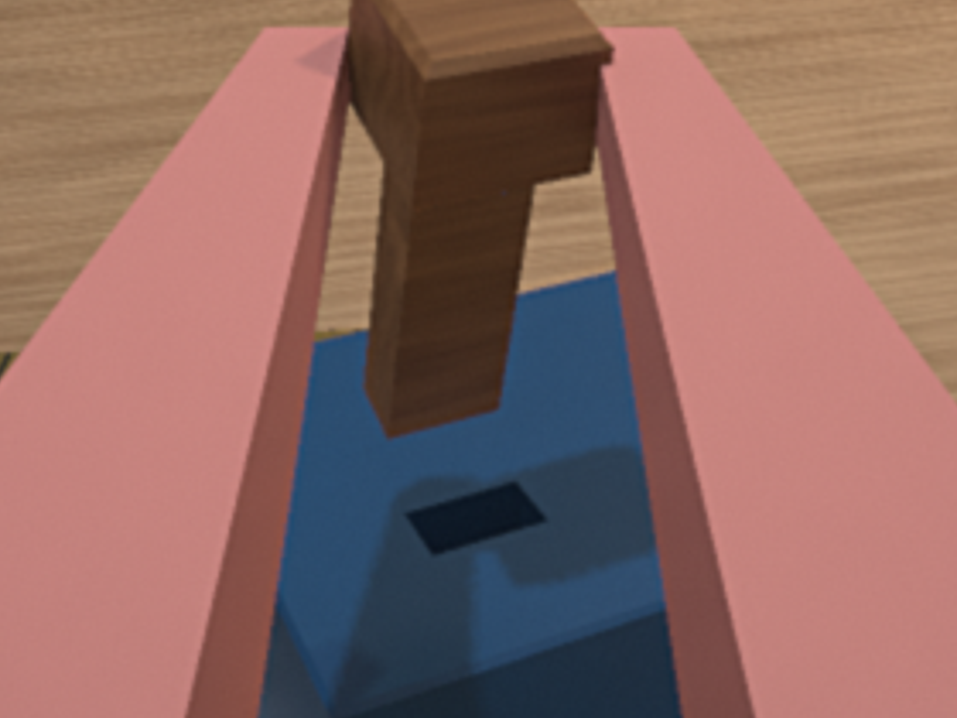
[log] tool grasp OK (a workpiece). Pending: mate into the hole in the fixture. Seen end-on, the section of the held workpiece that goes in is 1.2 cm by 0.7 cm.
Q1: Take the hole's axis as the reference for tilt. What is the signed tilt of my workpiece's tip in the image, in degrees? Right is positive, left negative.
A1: -8°

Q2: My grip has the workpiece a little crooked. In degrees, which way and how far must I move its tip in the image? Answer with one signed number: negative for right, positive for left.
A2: -8°

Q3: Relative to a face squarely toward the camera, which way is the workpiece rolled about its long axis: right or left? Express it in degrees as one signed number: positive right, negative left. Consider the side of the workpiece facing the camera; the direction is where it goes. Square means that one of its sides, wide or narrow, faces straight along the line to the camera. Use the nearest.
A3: 28

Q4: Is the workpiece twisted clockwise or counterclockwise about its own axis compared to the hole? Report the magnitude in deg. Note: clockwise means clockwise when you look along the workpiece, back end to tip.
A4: 1° counterclockwise

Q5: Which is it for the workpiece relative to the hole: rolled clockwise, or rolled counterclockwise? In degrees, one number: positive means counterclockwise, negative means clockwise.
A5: 1

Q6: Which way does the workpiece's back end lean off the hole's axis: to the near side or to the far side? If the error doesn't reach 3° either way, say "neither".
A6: Near side

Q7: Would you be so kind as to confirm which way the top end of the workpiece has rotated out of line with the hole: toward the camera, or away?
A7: Toward

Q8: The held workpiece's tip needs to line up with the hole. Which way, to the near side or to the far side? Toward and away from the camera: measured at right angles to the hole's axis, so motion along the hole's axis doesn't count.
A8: Far side

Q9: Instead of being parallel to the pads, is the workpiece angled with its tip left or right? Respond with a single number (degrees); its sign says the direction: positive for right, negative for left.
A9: -6

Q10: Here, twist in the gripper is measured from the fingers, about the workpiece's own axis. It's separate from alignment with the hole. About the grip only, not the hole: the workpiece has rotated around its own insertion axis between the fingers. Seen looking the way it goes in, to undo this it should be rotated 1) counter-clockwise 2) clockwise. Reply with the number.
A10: 2

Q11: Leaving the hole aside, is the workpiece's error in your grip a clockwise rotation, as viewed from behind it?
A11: No

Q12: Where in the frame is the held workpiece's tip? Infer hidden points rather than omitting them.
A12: (430, 401)

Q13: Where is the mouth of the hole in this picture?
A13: (475, 517)

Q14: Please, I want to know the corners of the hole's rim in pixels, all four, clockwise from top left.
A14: (403, 513), (515, 480), (549, 521), (432, 556)

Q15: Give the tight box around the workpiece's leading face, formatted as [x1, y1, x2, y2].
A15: [362, 363, 498, 442]

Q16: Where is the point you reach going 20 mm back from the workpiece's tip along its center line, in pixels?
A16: (449, 253)

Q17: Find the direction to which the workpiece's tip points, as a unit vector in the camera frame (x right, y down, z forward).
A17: [-0.10, 0.84, 0.53]

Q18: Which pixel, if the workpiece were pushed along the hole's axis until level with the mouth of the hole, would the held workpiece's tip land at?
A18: (439, 554)

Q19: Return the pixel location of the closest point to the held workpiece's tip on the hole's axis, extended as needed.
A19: (468, 368)

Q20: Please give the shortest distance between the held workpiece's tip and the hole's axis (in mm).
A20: 7.3
